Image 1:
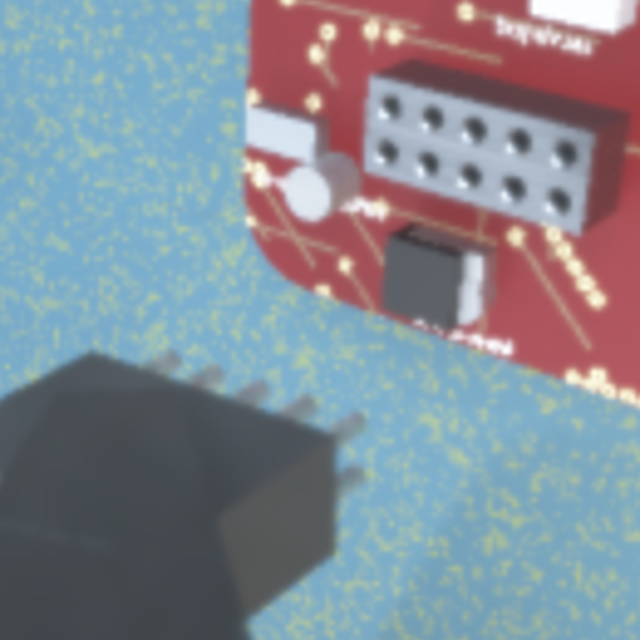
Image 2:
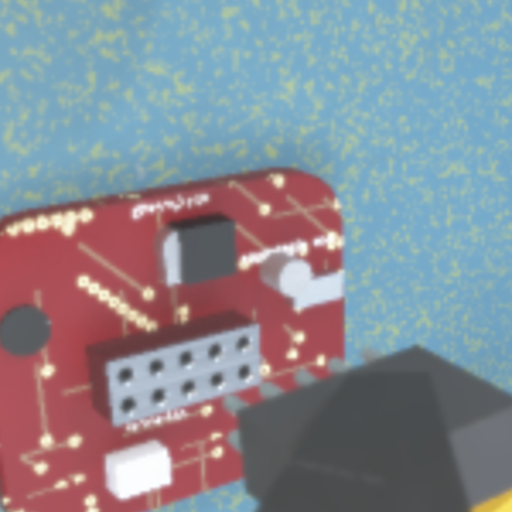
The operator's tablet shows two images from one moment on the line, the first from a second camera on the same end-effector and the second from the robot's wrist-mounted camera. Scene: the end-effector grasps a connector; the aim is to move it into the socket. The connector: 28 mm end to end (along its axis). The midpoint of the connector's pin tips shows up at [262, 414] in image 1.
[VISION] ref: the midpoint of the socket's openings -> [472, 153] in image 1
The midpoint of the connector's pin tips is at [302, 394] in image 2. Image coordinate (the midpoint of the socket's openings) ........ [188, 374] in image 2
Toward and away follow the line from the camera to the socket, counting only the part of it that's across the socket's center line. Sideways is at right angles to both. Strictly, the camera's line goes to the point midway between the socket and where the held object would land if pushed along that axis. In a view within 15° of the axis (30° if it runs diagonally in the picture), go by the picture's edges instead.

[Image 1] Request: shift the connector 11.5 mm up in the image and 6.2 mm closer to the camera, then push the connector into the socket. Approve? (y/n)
No. Twist the connector 3 degrees clockwise, as seen from its back end. Then make that move, and guide it straight in.
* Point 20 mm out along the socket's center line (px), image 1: [362, 211]
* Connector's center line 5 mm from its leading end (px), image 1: [227, 436]
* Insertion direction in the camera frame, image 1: [0.63, -0.35, 0.70]
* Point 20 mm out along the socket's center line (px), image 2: [252, 421]
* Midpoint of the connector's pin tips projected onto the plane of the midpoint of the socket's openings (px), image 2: [164, 303]
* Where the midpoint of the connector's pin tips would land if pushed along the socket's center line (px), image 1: [485, 274]
